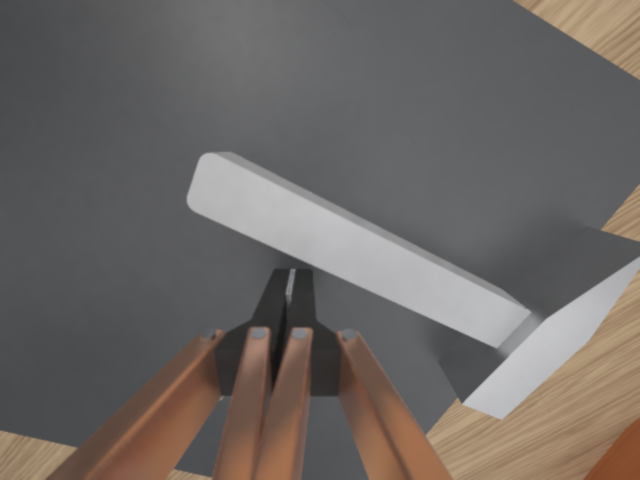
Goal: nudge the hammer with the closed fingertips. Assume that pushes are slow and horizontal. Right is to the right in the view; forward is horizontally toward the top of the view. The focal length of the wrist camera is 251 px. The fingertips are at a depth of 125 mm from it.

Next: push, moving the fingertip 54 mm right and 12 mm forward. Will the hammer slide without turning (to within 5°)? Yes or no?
No

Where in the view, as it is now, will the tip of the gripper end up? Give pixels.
(403, 263)
